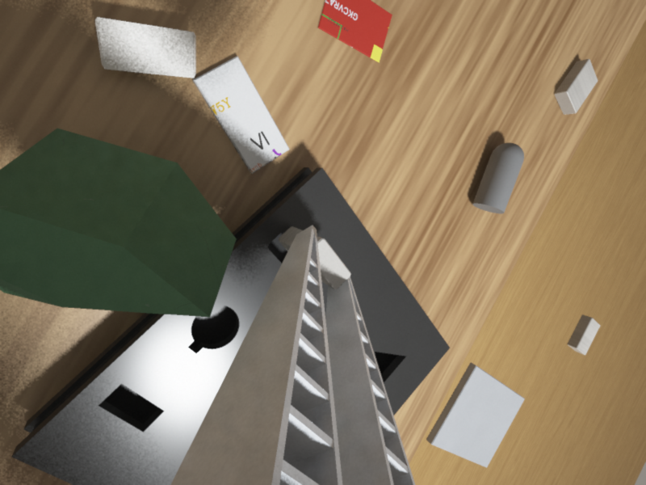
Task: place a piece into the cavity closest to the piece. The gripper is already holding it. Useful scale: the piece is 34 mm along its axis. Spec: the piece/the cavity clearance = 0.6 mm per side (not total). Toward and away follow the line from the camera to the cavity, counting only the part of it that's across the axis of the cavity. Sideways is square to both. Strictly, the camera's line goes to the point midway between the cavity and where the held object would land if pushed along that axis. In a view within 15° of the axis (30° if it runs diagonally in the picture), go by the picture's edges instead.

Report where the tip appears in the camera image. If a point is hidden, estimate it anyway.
(298, 248)

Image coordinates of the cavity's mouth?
(289, 255)

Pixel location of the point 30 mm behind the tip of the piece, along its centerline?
(325, 262)

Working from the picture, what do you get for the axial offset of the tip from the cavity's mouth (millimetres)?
0.8 mm

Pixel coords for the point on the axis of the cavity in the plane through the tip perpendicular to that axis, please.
(290, 255)

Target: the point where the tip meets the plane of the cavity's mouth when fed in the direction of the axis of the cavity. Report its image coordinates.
(297, 248)

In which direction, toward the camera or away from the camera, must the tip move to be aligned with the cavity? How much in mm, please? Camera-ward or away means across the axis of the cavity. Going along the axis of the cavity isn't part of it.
Toward, 1.7 mm

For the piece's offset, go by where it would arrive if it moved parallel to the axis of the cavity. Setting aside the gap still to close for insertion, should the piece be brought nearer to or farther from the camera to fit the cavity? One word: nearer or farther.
nearer

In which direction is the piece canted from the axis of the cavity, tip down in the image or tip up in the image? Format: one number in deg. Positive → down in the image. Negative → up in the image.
0

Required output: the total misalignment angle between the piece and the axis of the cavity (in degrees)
1°
